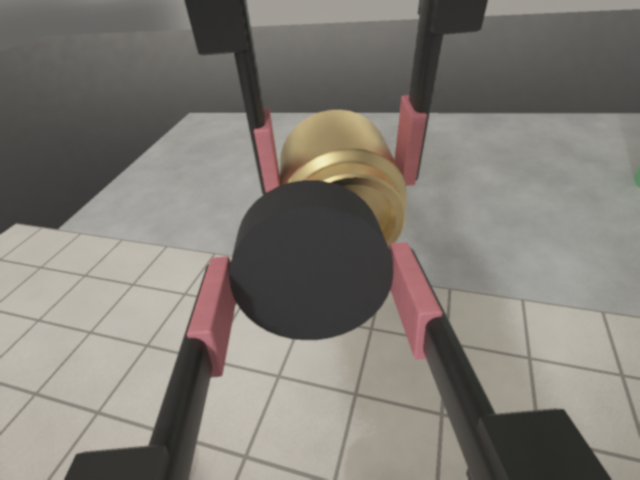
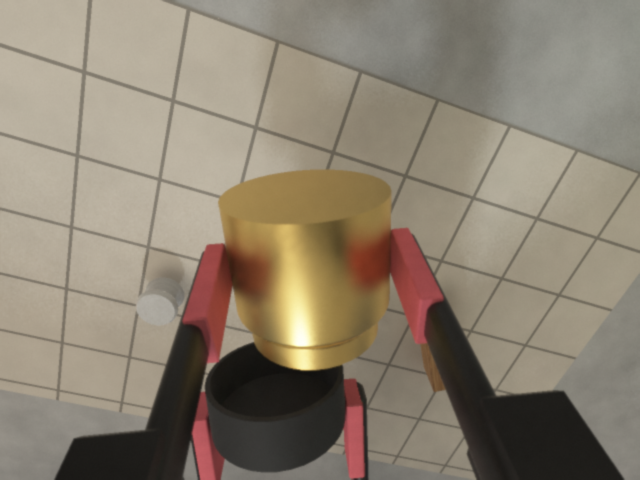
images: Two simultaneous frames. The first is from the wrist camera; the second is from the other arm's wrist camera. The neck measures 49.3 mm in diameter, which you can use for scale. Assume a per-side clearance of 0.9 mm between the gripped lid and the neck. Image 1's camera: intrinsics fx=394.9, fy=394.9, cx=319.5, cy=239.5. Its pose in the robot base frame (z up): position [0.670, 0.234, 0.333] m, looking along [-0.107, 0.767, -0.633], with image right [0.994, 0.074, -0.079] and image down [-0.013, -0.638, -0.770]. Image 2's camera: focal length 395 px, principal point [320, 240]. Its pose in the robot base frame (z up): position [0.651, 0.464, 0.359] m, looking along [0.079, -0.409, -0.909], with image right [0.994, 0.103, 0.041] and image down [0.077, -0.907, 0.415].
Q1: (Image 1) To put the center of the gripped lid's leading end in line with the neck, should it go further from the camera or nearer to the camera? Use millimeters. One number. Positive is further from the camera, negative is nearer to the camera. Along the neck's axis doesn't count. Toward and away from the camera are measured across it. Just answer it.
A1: +6
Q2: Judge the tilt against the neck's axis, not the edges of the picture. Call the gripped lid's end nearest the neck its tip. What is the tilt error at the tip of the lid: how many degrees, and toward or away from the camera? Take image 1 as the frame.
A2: 8.5° away from the camera
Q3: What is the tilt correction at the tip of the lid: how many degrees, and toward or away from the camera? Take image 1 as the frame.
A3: 8.5° toward the camera
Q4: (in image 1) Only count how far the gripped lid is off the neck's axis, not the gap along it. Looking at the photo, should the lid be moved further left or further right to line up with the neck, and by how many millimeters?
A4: Further right, 17 mm
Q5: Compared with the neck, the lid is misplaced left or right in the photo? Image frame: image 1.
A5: Left
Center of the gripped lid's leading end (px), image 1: [309, 246]
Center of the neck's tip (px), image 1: [349, 225]
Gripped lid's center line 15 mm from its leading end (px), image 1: [311, 269]
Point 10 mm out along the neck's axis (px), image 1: [352, 240]
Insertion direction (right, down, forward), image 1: [-0.09, -0.63, 0.77]
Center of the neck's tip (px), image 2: [315, 327]
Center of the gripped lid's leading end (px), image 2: [275, 372]
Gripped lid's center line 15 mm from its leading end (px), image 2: [278, 403]
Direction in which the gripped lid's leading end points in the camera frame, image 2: [-0.05, -0.96, -0.28]
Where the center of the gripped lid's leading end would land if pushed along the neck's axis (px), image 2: [270, 338]
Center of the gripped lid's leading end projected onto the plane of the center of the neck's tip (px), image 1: [307, 221]
